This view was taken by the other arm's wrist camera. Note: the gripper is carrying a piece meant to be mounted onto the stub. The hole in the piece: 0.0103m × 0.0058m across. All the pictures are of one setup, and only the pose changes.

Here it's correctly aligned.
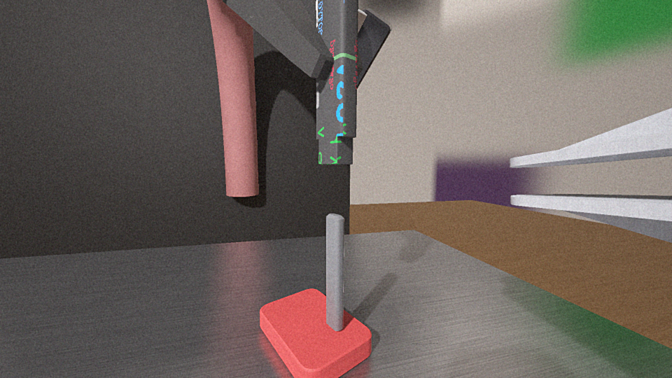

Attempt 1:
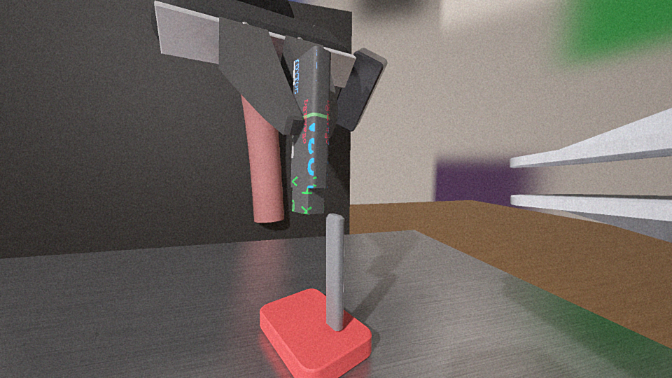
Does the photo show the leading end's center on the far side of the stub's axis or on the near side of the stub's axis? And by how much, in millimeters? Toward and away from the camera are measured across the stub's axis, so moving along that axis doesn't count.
2 mm to the far side
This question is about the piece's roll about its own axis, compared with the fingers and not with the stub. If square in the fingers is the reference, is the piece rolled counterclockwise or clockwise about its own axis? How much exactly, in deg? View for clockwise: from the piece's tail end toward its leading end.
8.8° counterclockwise
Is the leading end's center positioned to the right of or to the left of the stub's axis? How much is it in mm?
13 mm left
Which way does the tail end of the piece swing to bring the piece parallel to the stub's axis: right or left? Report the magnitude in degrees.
1.6° left
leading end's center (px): [307, 212]
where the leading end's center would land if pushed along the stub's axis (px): [307, 214]
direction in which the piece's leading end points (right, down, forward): [-0.03, 1.00, 0.02]

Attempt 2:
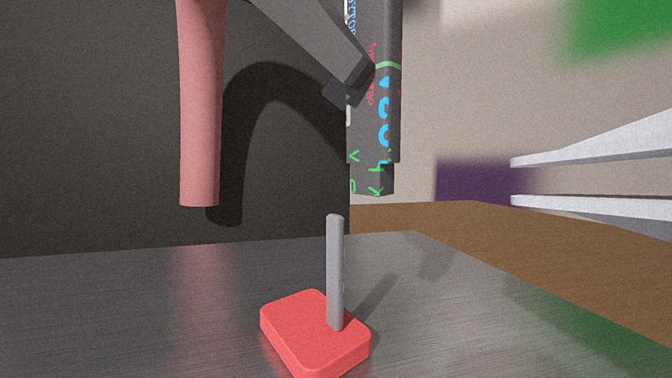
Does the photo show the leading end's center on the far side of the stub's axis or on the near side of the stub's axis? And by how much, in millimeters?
18 mm to the near side
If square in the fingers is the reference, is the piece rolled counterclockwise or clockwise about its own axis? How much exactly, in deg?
4.5° clockwise
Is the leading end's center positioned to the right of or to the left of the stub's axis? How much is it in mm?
15 mm right
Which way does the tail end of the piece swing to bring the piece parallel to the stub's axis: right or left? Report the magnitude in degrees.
1.3° right
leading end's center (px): [371, 193]
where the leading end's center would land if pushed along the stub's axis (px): [371, 225]
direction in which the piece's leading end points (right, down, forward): [0.02, 0.99, 0.14]

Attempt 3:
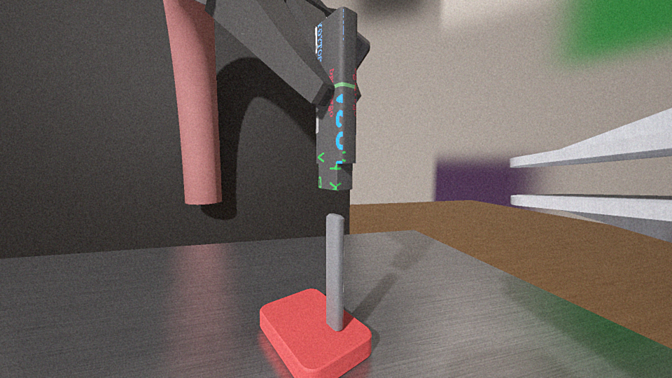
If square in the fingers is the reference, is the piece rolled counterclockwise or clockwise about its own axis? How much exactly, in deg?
9.3° clockwise
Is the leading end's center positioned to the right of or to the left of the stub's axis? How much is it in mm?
0 mm
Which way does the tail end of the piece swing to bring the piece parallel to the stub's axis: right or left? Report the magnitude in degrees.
0.2° right
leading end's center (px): [335, 188]
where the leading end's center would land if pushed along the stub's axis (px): [335, 214]
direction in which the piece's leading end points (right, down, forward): [0.00, 0.99, 0.11]

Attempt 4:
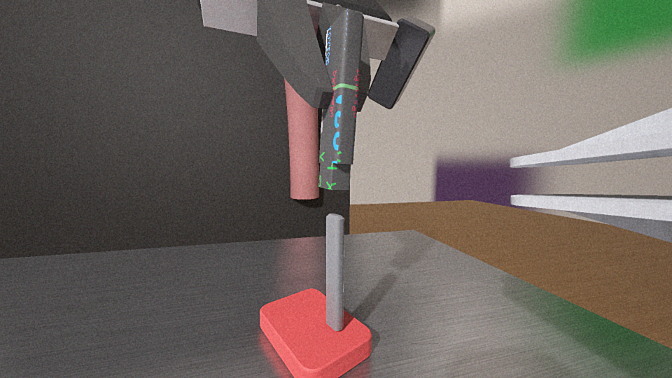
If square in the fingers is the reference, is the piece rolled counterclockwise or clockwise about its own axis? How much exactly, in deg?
4.9° counterclockwise
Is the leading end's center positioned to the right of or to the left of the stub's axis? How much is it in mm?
1 mm left
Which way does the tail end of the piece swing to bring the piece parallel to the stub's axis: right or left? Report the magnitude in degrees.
3.5° left
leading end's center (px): [333, 188]
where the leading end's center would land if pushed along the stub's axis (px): [333, 214]
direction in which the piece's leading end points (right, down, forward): [-0.07, 0.99, 0.10]

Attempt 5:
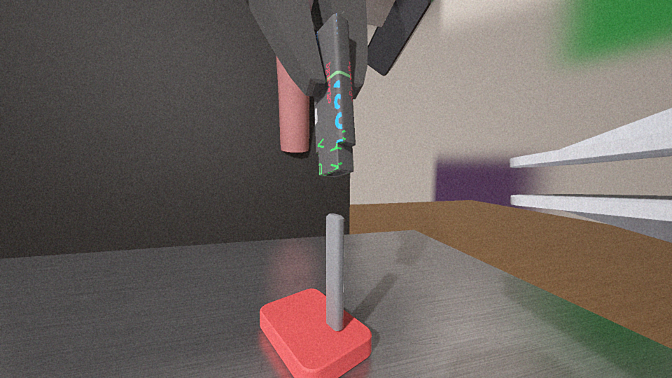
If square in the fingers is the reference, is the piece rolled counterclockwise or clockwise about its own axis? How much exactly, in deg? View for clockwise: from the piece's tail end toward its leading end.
17.2° counterclockwise
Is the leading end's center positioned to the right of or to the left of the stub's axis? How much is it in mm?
0 mm
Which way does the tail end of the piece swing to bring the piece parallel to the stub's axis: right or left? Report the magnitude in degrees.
3.0° right
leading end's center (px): [336, 173]
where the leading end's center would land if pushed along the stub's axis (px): [336, 215]
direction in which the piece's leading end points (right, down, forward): [0.05, 0.99, -0.14]

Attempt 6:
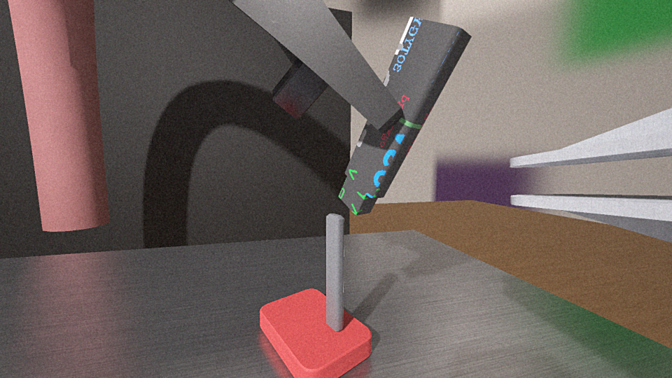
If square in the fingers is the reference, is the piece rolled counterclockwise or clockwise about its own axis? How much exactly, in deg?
26.1° clockwise
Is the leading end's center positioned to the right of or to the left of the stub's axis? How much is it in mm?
9 mm right
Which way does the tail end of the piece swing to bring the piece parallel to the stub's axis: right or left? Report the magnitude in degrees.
20.3° left
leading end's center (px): [353, 204]
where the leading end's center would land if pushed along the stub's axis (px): [353, 215]
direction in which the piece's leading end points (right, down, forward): [-0.34, 0.81, 0.48]
